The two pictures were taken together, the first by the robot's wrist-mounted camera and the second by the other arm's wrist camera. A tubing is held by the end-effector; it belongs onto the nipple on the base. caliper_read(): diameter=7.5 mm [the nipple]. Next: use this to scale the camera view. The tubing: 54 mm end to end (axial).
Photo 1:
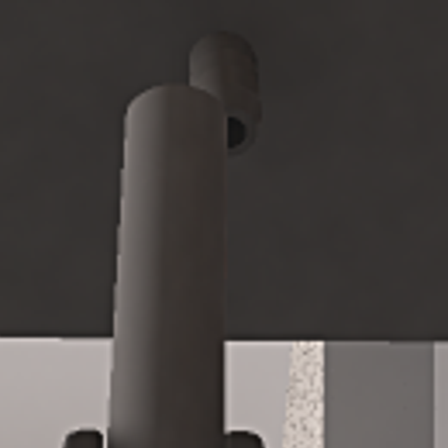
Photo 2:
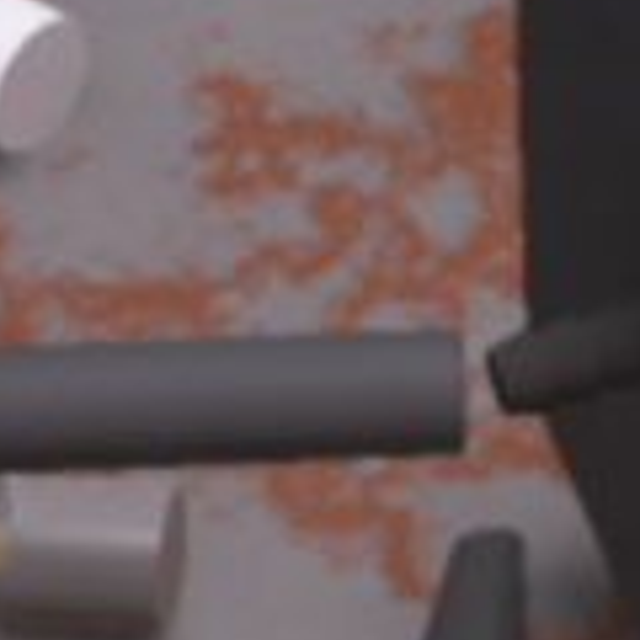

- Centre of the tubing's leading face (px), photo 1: [176, 118]
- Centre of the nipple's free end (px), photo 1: [228, 132]
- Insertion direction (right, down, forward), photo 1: [-0.01, -0.62, 0.78]
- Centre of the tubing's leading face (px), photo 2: [464, 391]
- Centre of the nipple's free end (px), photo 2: [496, 383]
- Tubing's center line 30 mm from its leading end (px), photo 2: [71, 408]
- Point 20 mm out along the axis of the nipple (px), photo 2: [256, 456]
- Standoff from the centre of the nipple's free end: 3.8 mm
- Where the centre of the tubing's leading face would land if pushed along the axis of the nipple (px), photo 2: [509, 377]
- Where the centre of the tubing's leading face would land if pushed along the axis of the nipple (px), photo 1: [176, 100]

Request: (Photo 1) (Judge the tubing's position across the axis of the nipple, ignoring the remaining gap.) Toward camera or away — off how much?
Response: 4.1 mm toward the camera.

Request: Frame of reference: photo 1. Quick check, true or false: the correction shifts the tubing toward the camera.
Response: False

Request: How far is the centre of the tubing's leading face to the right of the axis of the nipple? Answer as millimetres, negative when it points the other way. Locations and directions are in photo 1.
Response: -5.1

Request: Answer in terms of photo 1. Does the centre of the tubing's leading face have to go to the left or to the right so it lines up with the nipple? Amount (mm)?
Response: Right, 5.1 mm

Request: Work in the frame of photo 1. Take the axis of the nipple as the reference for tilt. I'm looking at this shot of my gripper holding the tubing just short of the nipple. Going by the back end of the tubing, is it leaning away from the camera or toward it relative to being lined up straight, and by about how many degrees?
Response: Away from the camera, 16°

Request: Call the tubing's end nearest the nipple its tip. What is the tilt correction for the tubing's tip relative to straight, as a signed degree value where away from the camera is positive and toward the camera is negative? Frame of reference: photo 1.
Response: +16°

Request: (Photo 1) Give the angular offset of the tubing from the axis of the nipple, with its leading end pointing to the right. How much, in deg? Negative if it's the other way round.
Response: 3

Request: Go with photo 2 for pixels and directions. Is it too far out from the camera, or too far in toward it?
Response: Too far in toward the camera, 6.5 mm.

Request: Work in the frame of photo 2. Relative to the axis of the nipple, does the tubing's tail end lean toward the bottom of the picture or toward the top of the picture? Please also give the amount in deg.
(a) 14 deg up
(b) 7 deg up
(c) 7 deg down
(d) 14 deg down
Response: a

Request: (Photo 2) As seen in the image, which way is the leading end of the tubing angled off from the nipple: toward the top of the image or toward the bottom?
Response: bottom
